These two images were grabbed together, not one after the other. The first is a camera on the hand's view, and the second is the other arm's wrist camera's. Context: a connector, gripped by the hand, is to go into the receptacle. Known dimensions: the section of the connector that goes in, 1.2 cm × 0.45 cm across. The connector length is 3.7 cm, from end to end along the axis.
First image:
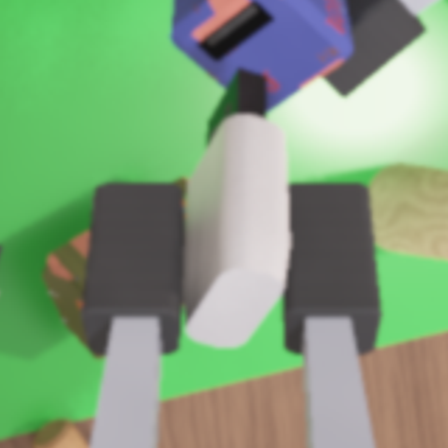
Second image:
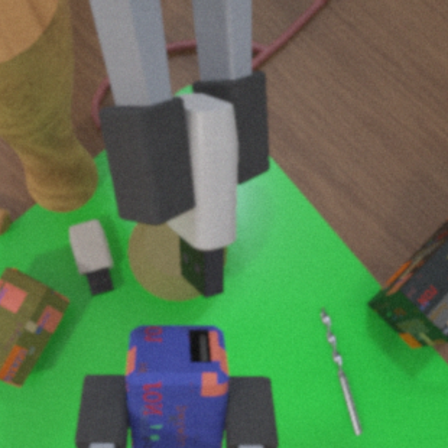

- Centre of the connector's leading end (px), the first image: (236, 99)
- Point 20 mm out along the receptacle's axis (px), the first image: (235, 112)
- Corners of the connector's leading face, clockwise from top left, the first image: (238, 65), (267, 75), (234, 131), (206, 122)
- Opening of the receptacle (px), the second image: (199, 345)
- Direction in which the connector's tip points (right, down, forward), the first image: [0.02, -0.69, 0.73]
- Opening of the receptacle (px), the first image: (235, 31)
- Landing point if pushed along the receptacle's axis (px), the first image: (235, 32)
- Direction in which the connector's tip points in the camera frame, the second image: [0.05, 0.81, 0.58]
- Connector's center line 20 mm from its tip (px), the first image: (234, 204)
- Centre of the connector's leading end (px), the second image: (201, 284)
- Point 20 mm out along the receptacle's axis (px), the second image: (202, 272)
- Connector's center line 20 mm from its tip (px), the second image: (199, 193)
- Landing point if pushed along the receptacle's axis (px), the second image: (199, 345)
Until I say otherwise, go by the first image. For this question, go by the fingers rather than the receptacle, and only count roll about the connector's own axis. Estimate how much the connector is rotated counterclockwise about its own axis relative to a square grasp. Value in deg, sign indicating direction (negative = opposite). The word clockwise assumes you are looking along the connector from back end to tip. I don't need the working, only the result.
-22.8
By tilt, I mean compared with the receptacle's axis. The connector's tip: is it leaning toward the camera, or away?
toward
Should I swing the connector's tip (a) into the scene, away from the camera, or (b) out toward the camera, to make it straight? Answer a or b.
a
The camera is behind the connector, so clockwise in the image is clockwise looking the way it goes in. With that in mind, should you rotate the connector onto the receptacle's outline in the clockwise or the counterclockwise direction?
Rotate it in the clockwise direction.
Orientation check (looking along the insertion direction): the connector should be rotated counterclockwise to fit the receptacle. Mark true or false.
False
